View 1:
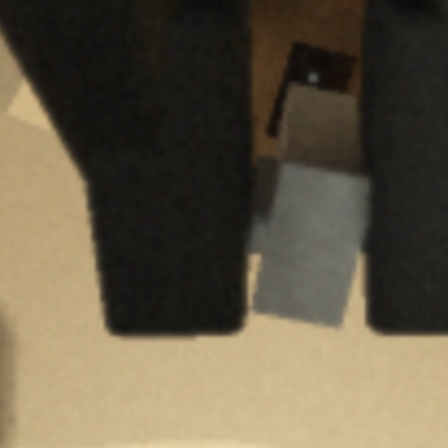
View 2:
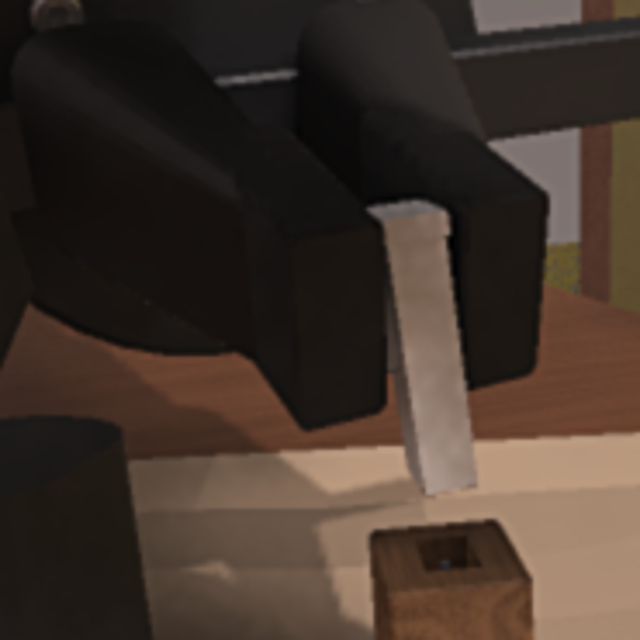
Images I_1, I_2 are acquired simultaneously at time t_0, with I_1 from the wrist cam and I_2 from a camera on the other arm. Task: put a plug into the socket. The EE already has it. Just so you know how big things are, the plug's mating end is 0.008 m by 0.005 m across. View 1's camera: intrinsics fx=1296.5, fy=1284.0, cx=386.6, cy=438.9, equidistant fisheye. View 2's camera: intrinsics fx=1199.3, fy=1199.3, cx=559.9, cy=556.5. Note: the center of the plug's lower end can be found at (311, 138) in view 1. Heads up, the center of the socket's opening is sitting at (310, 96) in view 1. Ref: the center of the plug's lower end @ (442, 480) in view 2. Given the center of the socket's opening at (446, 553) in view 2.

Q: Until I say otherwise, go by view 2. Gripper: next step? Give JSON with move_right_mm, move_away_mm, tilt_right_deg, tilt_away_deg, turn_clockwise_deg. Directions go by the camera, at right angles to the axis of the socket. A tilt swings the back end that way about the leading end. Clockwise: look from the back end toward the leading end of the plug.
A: {"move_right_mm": 0.1, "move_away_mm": 1.4, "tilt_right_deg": 6, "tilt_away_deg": 1, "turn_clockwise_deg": 5}
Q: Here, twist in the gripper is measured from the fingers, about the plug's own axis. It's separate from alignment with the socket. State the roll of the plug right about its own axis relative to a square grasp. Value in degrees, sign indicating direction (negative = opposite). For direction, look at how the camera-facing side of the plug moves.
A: -12
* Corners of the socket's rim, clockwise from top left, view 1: (293, 40), (358, 57), (327, 151), (264, 135)
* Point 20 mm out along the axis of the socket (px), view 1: (338, 170)
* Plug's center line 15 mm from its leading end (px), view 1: (311, 197)
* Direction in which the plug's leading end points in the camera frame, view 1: [-0.06, -0.47, 0.88]
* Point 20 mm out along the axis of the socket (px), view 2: (438, 352)
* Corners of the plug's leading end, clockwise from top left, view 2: (407, 472), (457, 462), (478, 487), (426, 498)
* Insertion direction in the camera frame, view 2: [0.00, 0.92, 0.39]
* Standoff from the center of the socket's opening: 8 mm
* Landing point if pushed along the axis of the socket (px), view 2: (445, 558)
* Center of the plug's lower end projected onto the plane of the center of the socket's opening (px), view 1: (301, 111)
